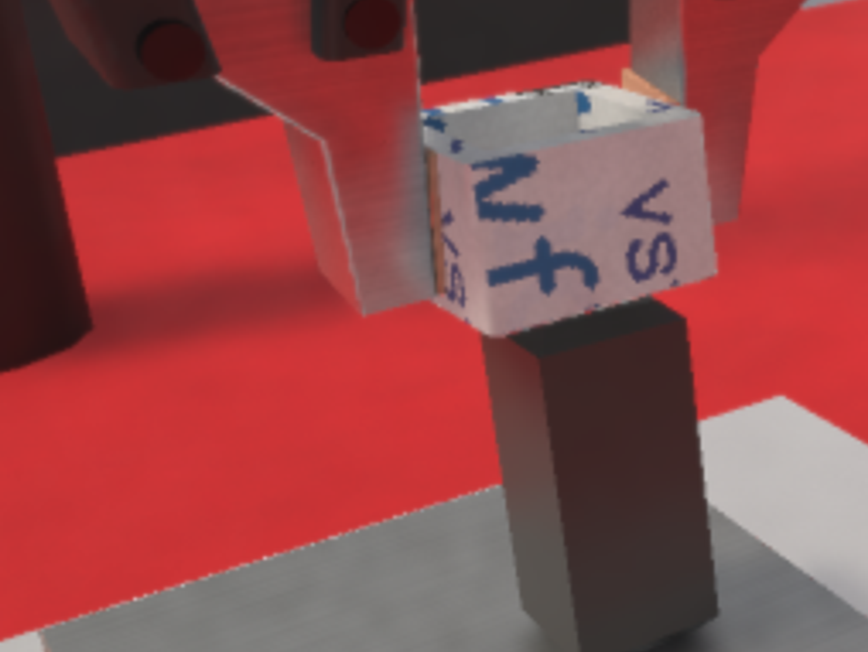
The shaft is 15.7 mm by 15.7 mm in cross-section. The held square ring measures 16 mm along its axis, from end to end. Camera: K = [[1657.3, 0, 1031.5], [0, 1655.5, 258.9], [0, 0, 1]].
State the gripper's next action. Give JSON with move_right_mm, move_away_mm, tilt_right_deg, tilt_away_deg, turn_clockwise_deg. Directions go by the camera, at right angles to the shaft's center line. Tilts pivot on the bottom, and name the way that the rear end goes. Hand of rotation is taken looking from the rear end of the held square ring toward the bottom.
{"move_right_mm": 2.0, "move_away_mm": 3.5, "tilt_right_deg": 0, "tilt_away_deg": 0, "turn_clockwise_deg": 3}
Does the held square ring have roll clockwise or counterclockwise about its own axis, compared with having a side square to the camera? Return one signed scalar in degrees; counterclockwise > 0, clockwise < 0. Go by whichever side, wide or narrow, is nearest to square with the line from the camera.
24
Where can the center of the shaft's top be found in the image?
(578, 298)
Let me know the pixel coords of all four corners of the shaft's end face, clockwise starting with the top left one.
(500, 298), (607, 271), (657, 299), (546, 328)
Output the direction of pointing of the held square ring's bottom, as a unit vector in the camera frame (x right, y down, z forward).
[0.03, 0.95, 0.32]
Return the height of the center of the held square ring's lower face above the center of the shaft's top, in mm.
3.7
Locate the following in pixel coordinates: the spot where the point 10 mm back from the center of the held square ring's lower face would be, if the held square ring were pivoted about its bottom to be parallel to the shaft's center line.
(541, 179)
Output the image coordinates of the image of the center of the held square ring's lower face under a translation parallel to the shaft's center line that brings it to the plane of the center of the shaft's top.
(560, 312)
